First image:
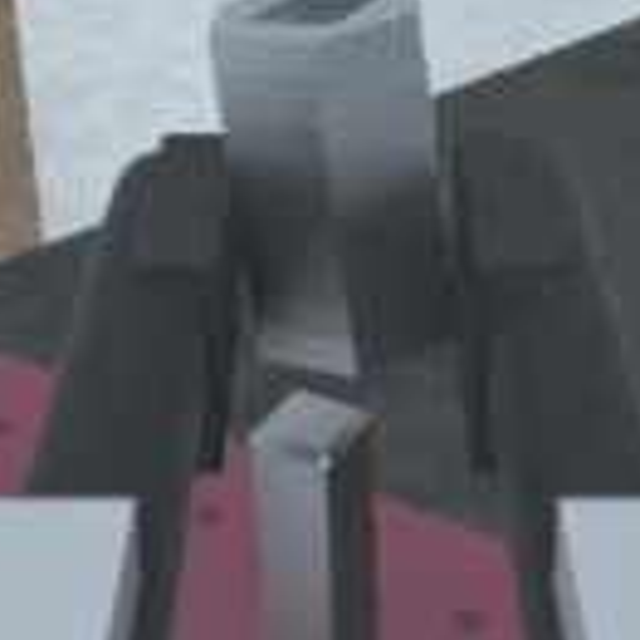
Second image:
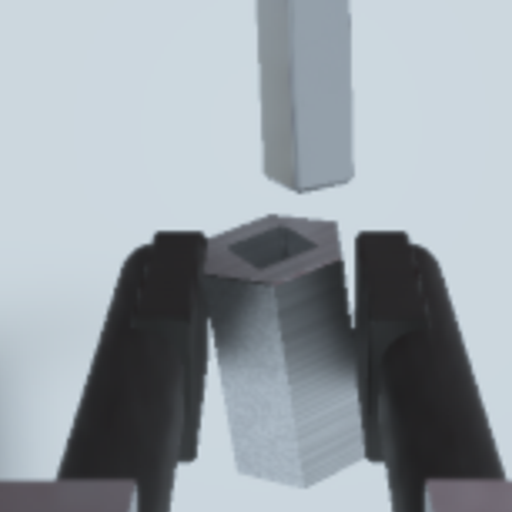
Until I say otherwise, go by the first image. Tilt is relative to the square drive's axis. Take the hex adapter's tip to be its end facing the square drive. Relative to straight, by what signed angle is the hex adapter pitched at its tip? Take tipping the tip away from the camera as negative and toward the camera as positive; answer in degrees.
+6°
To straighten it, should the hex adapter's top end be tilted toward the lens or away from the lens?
Toward the lens, 6 degrees.
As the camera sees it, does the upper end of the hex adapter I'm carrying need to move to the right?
Yes
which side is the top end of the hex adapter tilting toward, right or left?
left
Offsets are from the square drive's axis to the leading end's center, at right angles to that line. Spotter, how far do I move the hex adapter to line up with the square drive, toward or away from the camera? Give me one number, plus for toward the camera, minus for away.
+1.8 mm
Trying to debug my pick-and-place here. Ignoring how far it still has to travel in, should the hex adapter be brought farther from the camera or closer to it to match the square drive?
Closer
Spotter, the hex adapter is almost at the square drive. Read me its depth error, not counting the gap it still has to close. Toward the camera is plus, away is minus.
-1.8 mm
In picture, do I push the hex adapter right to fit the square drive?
No
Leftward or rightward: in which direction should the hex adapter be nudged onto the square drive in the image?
Leftward
